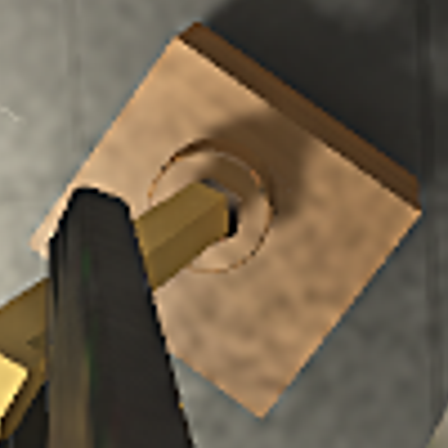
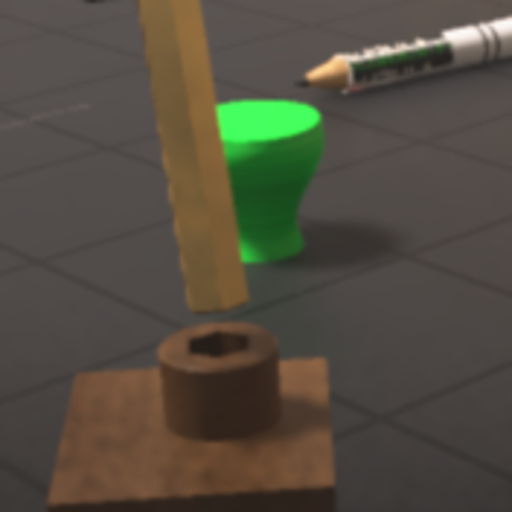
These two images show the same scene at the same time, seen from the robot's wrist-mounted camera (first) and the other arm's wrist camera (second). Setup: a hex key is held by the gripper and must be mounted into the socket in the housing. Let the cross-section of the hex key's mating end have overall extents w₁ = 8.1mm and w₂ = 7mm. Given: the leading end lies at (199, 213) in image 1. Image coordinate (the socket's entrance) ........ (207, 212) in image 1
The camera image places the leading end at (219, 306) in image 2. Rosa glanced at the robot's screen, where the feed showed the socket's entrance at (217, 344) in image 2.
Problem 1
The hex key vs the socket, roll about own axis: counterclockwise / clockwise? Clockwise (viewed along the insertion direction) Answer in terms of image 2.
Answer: counterclockwise
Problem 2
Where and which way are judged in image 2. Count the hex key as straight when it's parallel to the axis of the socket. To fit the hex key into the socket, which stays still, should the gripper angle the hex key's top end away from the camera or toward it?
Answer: Angle the top end 8 degrees toward the camera.
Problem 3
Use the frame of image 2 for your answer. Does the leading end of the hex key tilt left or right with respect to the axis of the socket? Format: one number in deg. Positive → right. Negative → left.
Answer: 5
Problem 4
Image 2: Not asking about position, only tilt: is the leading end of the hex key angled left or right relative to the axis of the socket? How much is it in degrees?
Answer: 5° right
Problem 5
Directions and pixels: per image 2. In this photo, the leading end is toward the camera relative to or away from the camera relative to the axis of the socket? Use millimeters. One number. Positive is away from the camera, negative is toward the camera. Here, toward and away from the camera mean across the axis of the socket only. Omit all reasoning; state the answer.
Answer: 0.8
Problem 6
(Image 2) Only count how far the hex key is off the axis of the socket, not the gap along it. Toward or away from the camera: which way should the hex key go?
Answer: Toward the camera
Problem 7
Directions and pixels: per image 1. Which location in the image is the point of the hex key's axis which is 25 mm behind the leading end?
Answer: (131, 263)
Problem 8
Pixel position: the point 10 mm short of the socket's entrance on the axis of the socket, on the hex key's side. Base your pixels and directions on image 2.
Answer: (212, 269)
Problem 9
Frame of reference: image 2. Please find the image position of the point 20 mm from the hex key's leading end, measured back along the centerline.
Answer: (192, 148)
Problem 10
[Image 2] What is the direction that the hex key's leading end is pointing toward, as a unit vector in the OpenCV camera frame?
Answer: [0.14, 0.96, 0.23]
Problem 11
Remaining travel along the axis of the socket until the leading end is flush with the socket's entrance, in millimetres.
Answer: 4.7 mm
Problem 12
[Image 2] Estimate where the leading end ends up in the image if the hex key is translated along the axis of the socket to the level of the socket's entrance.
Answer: (221, 341)
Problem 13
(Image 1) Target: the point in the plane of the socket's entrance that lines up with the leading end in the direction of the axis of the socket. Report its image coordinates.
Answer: (204, 205)
